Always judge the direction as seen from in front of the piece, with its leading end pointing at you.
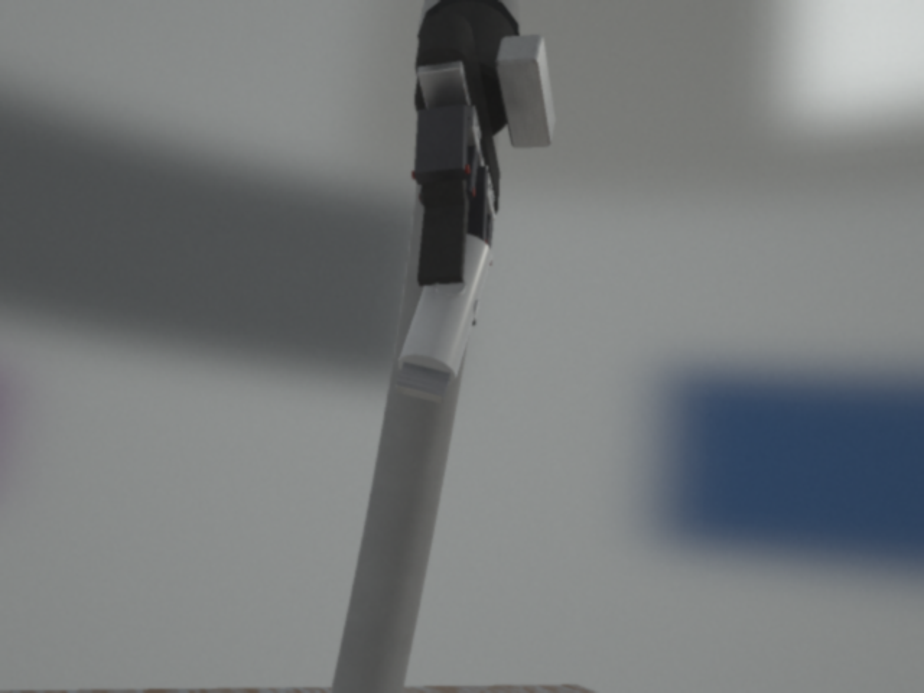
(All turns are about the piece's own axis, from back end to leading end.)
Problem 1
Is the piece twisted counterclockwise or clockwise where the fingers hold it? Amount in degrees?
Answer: clockwise, 14.1°

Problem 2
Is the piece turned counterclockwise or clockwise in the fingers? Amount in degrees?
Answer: clockwise, 14.1°
